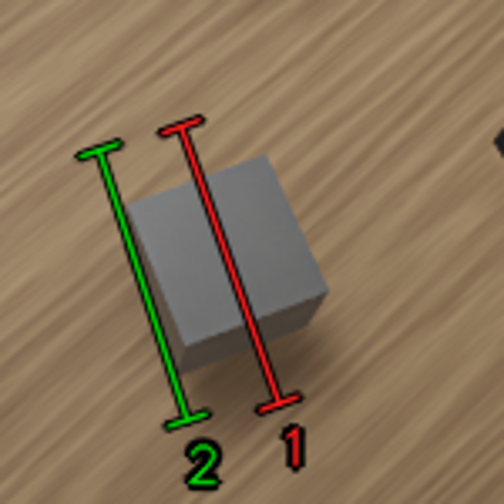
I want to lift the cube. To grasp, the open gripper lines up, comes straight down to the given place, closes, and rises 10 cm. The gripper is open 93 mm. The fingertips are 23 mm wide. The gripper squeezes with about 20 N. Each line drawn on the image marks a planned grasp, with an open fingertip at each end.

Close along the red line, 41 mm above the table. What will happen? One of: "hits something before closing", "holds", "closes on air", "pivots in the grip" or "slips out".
holds
